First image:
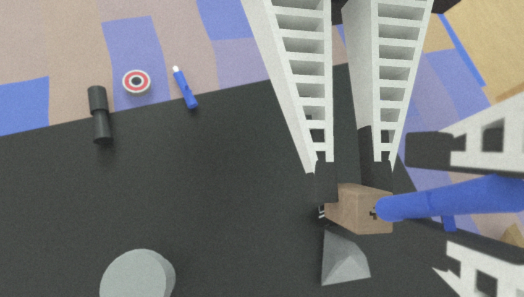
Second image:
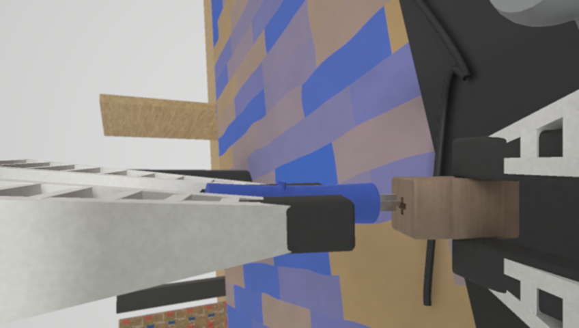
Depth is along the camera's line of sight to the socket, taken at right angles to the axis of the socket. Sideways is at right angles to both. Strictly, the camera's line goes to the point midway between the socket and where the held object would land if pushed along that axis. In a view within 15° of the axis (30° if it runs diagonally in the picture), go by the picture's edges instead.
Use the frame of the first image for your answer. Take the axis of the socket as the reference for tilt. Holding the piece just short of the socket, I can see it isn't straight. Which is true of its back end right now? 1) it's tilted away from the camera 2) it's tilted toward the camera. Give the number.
2
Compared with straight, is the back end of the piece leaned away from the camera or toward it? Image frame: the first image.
Toward the camera
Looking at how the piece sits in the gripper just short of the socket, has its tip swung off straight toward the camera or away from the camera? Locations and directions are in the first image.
Its tip has swung 7° away from the camera.
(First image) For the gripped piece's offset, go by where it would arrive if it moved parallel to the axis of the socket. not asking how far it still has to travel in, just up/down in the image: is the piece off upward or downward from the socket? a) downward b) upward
b
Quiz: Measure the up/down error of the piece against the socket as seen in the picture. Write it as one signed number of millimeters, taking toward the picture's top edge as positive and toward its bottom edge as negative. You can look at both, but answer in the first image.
+0.9 mm
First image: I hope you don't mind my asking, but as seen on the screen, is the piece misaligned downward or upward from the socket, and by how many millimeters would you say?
Upward, 0.9 mm
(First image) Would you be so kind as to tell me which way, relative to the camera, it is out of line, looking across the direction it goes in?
Toward the camera
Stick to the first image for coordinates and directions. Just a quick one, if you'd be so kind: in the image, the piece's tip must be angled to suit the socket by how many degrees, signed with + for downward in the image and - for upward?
-15°
